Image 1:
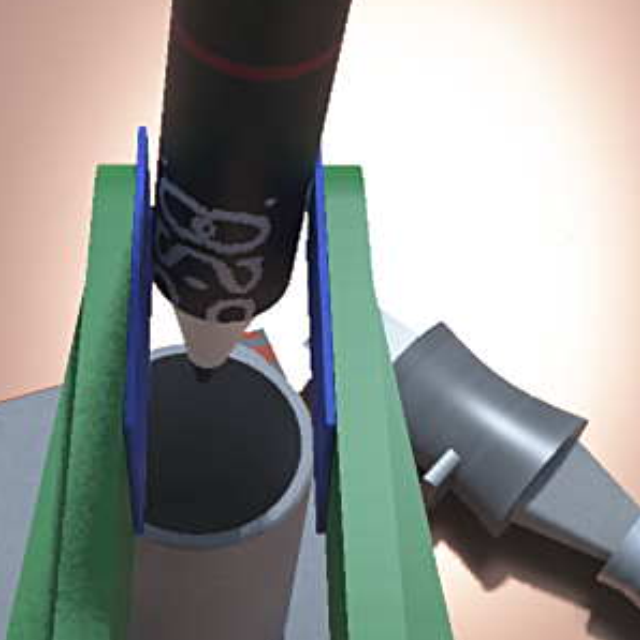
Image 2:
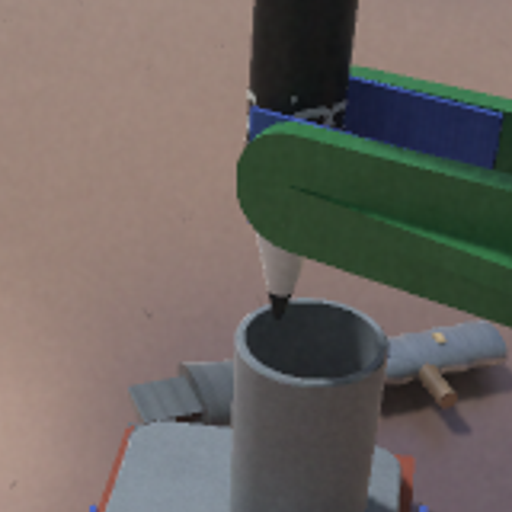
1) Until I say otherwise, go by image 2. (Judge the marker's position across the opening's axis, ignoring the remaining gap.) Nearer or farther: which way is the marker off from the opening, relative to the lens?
Farther
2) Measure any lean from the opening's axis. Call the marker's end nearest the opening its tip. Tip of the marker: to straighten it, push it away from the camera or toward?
Away
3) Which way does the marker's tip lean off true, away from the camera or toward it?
Toward
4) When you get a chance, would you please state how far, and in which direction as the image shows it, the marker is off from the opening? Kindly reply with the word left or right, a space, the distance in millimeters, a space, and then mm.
left 5.7 mm
